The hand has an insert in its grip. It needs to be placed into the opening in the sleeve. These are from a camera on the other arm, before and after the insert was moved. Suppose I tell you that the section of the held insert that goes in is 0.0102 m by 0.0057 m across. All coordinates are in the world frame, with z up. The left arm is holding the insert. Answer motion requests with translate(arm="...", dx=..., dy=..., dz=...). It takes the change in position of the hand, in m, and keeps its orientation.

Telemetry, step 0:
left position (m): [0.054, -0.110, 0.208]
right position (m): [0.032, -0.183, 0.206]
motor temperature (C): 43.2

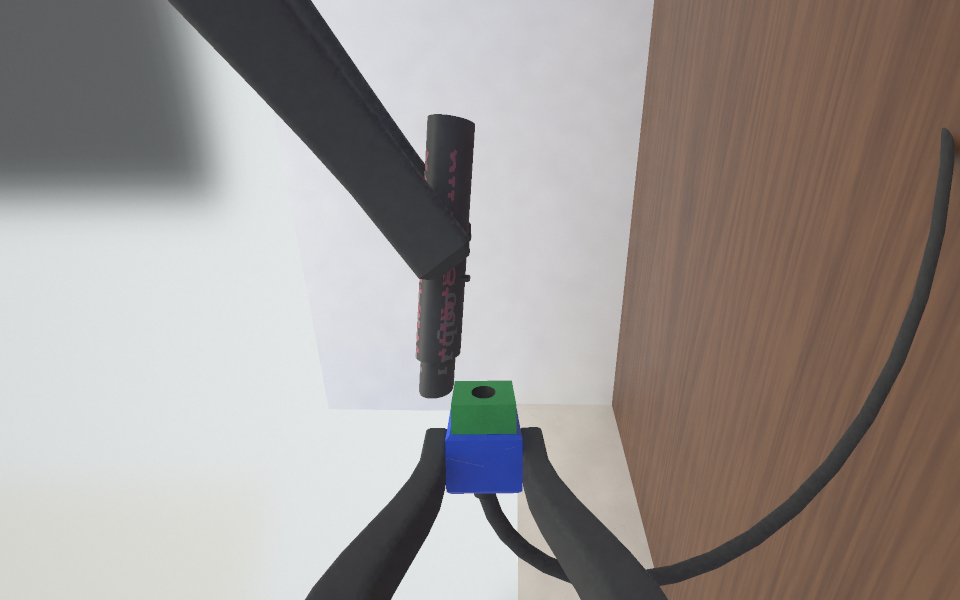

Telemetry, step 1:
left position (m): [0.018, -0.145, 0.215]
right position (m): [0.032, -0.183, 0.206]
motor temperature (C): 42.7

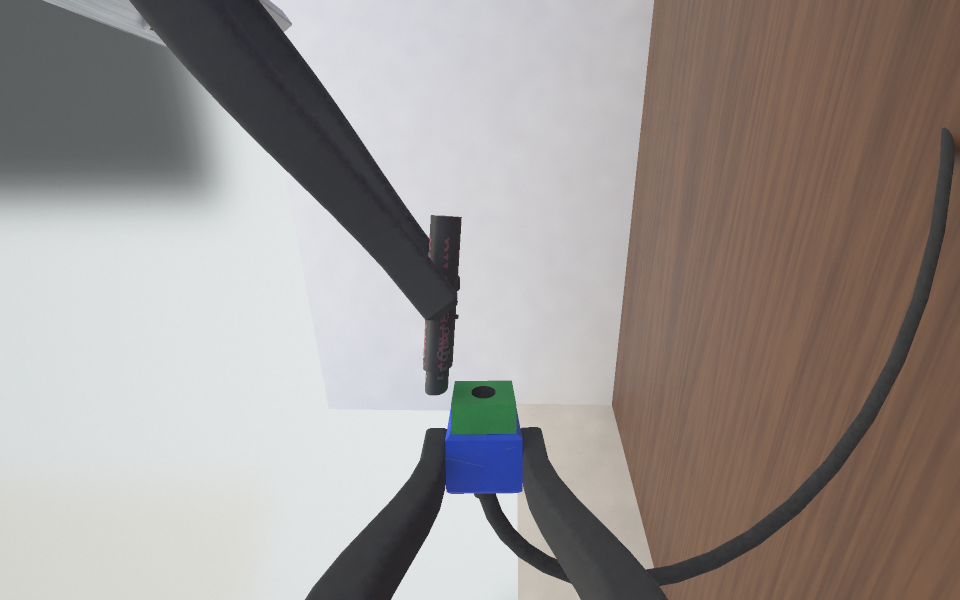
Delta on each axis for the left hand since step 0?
[-0.036, -0.035, 0.007]

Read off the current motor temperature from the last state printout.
42.7 C
